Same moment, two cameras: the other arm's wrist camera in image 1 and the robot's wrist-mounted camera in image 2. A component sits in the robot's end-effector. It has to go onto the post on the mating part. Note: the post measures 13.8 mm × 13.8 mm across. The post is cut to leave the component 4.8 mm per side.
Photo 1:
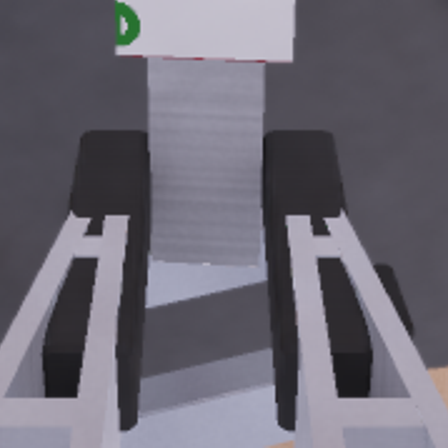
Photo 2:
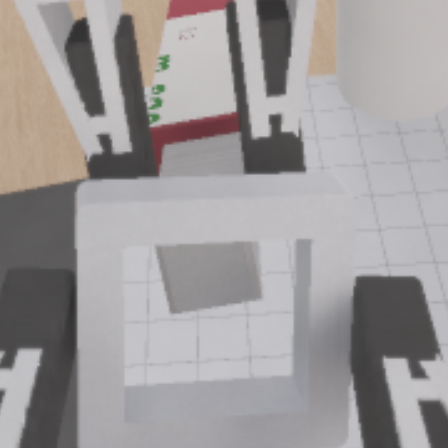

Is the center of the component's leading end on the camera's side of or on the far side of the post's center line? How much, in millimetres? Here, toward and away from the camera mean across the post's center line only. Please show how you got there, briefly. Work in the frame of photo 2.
Photo 2: leading end at (208, 299), post at (207, 269)
Photo 1: leading end at (211, 296), post at (208, 232)
Let g be the gap along the axis, d the offset away from photo 2's camera, and s the offset to the right in photo 2
s ≈ 0.3 mm
In photo 2 it looks 3.9 mm out along the axis: 0.51 g + 0.86 d = 3.9
In photo 1 it looks 8.1 mm out along the axis: 0.75 g - 0.65 d - 0.1 s = 8.1
Solving: g = 9.8 mm, d = -1.3 mm
So: 1.3 mm to the camera's side
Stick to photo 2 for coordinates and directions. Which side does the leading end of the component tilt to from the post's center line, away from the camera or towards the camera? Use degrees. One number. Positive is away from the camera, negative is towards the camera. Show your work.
Leading end at (208, 299)
10 mm back along its center line: (219, 336)
If it were straight, that would be at (207, 344)
The difference has a component of 8.0 px towards the camera
At about 7.06 px/mm, that's 8.0 / 7.06 = 1.1 mm
Its rear end leans asin(1.1 / 10) = 6° that way, so its leading end points away from the camera
So: 6
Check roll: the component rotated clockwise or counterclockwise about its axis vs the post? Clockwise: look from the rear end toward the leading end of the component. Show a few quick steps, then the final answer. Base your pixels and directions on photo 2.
Across its leading end, its midline runs from (77, 306) to (334, 293)
Matched to the post, that would run from (80, 332) to (332, 268)
So it's rolled about 12° clockwise
So: clockwise
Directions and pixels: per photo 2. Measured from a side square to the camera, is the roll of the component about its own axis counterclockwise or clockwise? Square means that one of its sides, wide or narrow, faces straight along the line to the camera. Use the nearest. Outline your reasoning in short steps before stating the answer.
Across its leading end, its midline runs from (77, 306) to (334, 293)
Square to the camera, that would run from (83, 340) to (331, 260)
So it's rolled about 16° clockwise
So: clockwise
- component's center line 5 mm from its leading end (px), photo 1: (217, 327)
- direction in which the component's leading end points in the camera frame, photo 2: [-0.14, -0.17, 0.98]
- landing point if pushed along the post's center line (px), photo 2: (209, 262)
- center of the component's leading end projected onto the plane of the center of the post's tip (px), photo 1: (212, 239)
